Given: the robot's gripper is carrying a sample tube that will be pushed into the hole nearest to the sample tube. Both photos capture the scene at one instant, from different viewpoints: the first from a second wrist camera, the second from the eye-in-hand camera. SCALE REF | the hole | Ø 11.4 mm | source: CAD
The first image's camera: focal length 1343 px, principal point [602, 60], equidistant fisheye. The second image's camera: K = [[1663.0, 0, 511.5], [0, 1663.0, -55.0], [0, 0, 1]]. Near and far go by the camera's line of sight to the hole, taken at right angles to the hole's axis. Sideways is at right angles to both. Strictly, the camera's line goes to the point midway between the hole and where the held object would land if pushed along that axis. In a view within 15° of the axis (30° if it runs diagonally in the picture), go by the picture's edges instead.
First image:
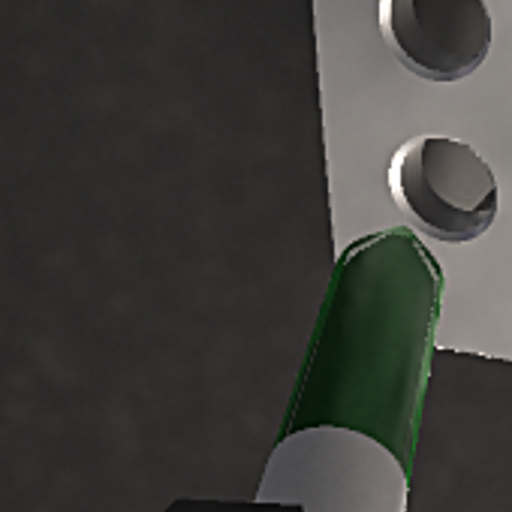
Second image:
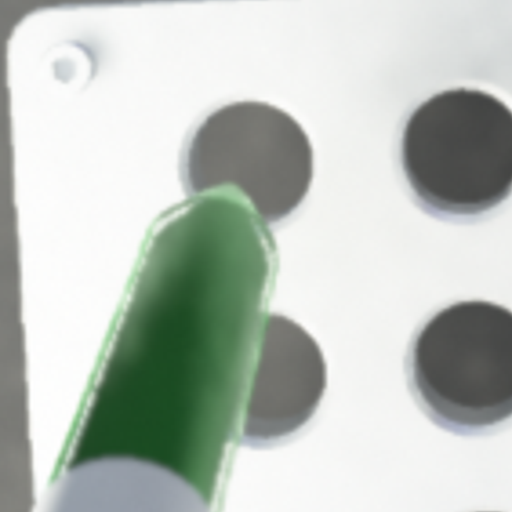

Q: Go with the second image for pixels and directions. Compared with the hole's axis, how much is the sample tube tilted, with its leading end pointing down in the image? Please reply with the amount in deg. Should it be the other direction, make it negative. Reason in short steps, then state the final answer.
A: Leading end at [228, 197]
30 mm back along its center line: [159, 422]
If it were straight, that would be at [149, 276]
The difference has a component of 152.2 px down in the image
At about 15.54 px/mm, that's 152.2 / 15.54 = 9.8 mm
Its tail end leans asin(9.8 / 30) = 19° that way, so its leading end points up in the image
Answer: -19

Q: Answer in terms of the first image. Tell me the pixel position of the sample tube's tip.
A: [401, 236]

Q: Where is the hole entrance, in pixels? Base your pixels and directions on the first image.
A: [442, 188]

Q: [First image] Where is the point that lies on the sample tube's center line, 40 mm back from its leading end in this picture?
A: [338, 476]

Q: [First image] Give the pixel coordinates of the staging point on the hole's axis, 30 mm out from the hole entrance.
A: [307, 318]

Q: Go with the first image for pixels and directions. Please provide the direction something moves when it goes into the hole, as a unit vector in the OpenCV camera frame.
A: [0.32, -0.32, 0.89]

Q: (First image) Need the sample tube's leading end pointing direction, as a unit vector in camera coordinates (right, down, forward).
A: [-0.01, -0.34, 0.94]

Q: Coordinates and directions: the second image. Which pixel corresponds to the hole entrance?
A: [249, 164]

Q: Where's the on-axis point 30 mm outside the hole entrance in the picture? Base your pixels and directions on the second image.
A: [184, 226]

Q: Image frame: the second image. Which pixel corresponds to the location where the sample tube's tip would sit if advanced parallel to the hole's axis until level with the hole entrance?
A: [251, 175]

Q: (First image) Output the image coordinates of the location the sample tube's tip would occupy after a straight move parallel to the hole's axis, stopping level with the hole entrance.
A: [450, 188]

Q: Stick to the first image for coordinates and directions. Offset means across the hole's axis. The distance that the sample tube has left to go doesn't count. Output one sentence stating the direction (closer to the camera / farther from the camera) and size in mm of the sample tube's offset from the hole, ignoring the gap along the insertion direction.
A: The sample tube is 0.7 mm closer to the camera.

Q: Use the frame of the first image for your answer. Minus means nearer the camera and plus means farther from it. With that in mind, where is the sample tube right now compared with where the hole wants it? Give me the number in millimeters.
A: -0.7 mm
